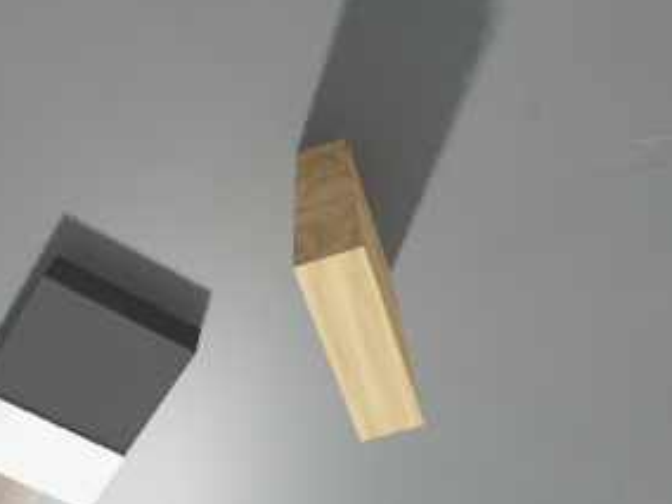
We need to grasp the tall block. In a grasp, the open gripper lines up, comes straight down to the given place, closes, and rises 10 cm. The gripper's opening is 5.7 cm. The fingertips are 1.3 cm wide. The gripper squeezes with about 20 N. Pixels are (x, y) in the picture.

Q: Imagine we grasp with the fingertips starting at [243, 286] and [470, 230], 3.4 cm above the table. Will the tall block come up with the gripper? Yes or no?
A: Yes
